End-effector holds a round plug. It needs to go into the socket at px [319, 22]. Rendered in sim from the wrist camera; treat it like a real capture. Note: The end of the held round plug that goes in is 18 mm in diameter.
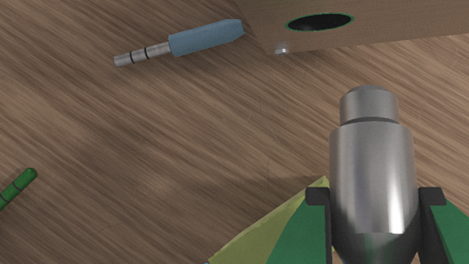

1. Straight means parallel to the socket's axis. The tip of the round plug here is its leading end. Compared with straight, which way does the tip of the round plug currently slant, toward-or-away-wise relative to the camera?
Away from the camera

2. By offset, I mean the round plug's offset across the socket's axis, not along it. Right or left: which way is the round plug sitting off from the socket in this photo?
right

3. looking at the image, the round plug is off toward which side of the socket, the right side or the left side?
the right side

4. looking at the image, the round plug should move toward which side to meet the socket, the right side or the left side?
the left side

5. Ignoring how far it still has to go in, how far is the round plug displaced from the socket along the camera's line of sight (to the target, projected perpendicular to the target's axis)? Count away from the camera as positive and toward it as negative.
+18 mm

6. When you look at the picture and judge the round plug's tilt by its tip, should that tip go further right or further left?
The tip should go further left.

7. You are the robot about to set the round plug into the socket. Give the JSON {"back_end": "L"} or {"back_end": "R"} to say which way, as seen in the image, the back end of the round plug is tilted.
{"back_end": "L"}

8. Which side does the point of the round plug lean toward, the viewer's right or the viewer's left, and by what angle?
The viewer's right, 5°
